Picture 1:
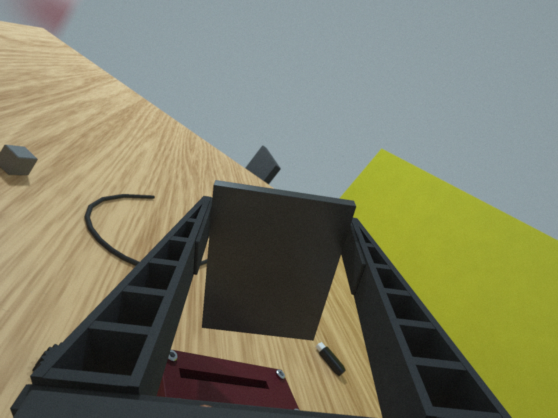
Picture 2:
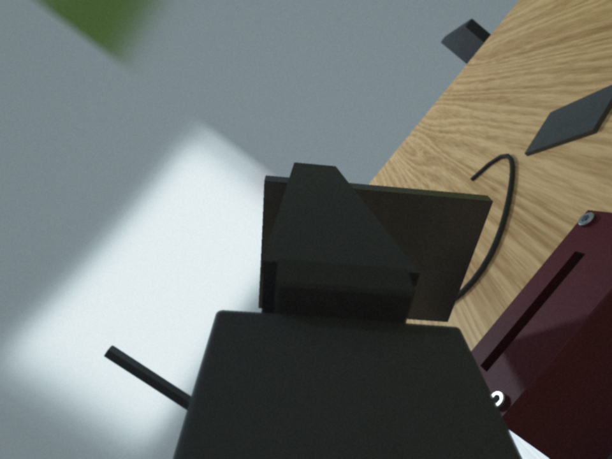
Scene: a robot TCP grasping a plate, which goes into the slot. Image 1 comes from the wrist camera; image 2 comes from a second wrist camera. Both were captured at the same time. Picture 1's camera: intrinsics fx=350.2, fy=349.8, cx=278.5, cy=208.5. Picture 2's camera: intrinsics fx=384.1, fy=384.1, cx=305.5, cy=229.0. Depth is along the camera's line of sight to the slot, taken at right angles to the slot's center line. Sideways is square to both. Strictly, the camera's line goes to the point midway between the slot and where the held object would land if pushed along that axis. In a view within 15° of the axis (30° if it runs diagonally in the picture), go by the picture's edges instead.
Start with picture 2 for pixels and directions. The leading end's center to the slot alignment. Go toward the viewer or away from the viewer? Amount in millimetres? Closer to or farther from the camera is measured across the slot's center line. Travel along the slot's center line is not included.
6.5 mm toward
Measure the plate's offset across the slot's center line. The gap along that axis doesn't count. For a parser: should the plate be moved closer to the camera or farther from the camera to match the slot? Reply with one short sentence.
It should be moved closer to the camera.
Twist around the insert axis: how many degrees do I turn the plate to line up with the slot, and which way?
22°, counterclockwise
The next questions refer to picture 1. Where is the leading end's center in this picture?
[258, 330]
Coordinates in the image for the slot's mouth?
[228, 379]
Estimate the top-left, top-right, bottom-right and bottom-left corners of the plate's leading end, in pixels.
[203, 320], [312, 333], [313, 341], [201, 328]
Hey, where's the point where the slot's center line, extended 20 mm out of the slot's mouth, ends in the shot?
[249, 354]
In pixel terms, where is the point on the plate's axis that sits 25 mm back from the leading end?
[265, 297]
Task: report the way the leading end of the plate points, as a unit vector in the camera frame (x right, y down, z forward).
[-0.17, 0.86, 0.49]
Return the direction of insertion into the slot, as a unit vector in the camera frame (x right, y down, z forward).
[-0.61, 0.76, 0.20]
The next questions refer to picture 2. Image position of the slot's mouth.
[531, 311]
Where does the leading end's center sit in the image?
[466, 263]
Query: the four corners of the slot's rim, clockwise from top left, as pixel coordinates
[575, 251], [585, 253], [486, 372], [480, 365]
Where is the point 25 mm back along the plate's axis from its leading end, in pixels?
[407, 259]
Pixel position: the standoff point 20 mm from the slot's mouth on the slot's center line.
[494, 283]
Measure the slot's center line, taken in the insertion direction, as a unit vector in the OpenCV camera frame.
[0.80, 0.59, 0.10]
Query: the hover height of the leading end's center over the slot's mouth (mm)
31.0
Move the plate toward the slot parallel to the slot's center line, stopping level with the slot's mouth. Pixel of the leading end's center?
[521, 306]
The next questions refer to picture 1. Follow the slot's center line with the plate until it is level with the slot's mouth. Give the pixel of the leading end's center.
[225, 369]
